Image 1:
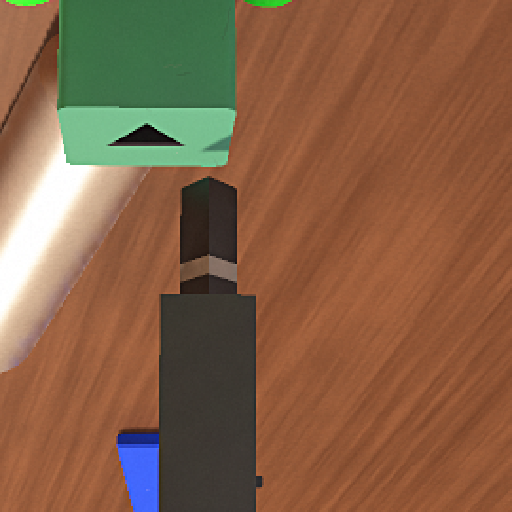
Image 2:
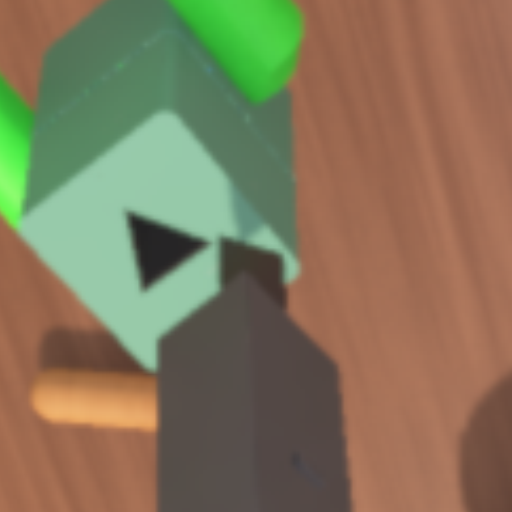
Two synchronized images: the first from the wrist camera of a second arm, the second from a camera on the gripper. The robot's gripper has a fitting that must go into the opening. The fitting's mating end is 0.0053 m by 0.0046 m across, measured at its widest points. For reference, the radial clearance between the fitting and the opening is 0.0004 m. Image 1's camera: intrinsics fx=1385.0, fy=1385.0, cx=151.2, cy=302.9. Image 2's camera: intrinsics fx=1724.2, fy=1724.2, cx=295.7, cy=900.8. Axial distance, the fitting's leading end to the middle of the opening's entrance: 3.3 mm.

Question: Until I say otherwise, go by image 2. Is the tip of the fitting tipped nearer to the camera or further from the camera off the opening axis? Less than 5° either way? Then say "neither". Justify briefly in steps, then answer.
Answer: Tip at (244, 259)
20 mm back along its center line: (252, 432)
If it were straight, that would be at (244, 421)
The difference has a component of 10.8 px further from the camera
At about 12.2 px/mm, that's 10.8 / 12.2 = 0.9 mm
Its rear end leans asin(0.9 / 20) = 3° that way, so its tip points nearer to the camera
So: neither
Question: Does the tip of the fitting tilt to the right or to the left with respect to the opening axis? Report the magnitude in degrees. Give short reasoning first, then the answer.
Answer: Tip at (244, 259)
20 mm back along its center line: (252, 432)
If it were straight, that would be at (244, 421)
The difference has a component of 8.6 px to the right
At about 14.59 px/mm, that's 8.6 / 14.59 = 0.6 mm
Its rear end leans asin(0.6 / 20) = 2° that way, so its tip points to the left
So: 2° left
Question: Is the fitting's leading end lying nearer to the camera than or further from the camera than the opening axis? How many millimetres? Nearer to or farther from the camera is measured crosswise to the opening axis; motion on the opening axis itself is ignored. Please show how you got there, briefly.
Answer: Image 2: tip at (244, 259), opening at (160, 249)
Image 1: tip at (208, 183), opening at (146, 138)
Let g be the gap along the axis, d the offset away from image 2's camera, and s the offset to the right in image 2
s ≈ 6.4 mm
In image 2 it looks 0.2 mm out along the axis: 0.51 g + 0.86 d - 0.04 s = 0.2
In image 1 it looks 4.1 mm out along the axis: 0.95 g + 0.24 d + 0.21 s = 4.1
Solving: g = 3.3 mm, d = -1.4 mm
So: 1.4 mm nearer
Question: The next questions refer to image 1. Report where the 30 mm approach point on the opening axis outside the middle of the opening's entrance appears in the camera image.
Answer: (144, 468)
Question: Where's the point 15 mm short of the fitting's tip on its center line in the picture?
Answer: (208, 343)
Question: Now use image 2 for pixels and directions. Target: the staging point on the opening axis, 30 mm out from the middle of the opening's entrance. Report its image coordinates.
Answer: (147, 497)
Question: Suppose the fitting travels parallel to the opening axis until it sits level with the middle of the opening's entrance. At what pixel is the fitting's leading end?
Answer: (244, 235)
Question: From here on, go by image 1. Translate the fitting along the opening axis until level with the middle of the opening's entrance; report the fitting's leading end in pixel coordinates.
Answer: (208, 149)
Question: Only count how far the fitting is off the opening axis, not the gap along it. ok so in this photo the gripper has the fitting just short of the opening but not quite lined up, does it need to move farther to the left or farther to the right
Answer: farther to the left
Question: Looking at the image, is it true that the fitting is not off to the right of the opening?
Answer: No
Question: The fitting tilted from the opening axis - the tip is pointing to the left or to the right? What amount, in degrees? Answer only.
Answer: 0°
